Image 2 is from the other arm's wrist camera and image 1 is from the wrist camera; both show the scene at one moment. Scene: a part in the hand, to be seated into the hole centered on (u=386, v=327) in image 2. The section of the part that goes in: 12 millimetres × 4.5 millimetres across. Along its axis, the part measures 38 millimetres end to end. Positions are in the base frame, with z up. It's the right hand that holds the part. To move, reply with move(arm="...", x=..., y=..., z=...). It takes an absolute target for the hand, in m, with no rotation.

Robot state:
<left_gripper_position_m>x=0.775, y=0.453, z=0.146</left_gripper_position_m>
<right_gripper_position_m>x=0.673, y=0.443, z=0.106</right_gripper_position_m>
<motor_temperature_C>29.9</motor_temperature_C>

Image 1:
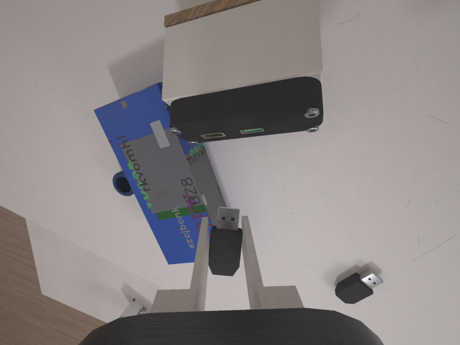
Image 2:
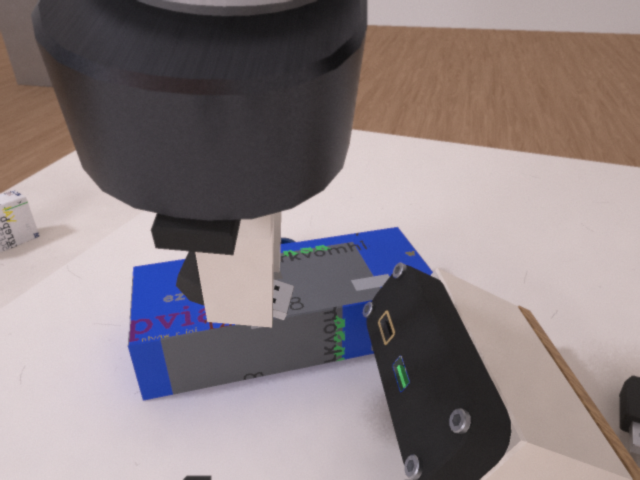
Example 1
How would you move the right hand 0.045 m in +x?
move(arm="right", x=0.718, y=0.443, z=0.106)
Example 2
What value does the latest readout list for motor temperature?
29.9 C
